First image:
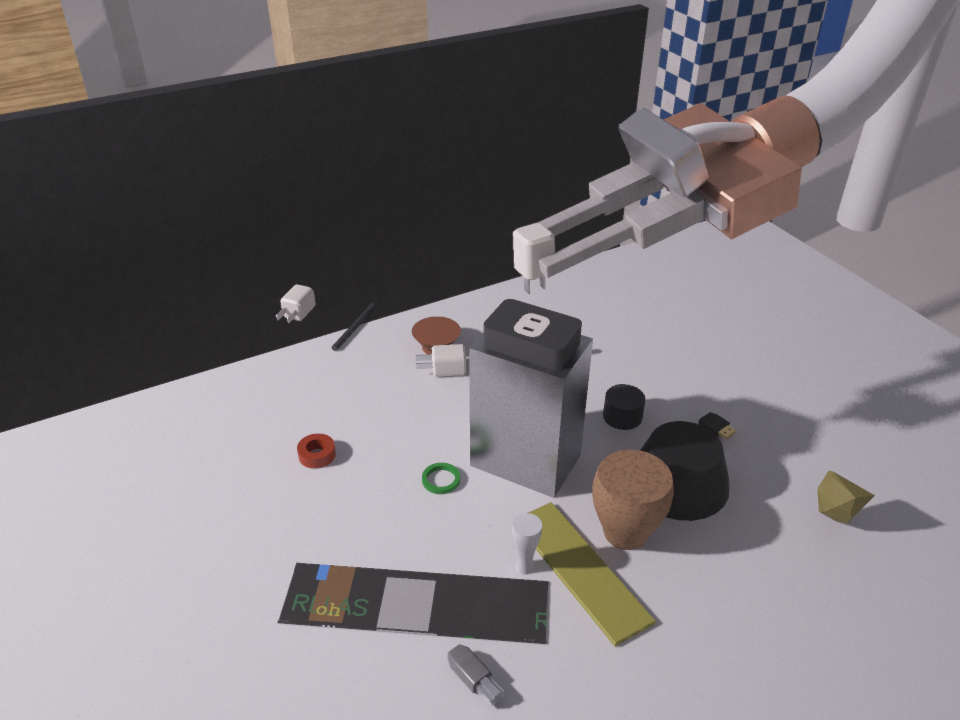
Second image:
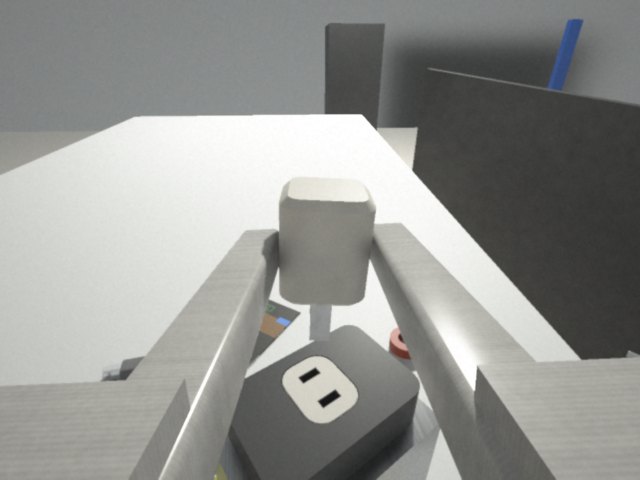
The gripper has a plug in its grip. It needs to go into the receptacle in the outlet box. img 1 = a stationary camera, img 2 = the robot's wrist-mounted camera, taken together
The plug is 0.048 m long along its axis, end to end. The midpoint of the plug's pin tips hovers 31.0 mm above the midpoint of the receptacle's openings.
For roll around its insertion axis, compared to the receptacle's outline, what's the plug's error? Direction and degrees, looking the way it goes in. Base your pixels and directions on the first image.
Clockwise 35°

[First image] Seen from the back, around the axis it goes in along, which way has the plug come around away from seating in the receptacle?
Clockwise

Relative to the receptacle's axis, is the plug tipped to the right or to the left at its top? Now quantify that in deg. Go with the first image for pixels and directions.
Left, 4°
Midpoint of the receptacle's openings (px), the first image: (532, 324)
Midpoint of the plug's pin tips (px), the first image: (534, 289)
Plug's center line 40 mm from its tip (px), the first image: (533, 241)
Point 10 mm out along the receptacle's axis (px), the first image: (532, 313)
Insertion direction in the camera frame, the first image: [0.00, 0.78, 0.63]
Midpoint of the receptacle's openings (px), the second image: (319, 386)
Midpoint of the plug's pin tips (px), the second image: (318, 326)
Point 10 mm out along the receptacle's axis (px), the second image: (319, 368)
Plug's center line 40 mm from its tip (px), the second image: (325, 214)
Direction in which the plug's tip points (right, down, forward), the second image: [-0.05, 0.89, 0.45]
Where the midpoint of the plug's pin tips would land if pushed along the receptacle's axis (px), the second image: (318, 388)
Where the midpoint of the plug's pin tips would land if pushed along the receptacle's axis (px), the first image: (533, 324)
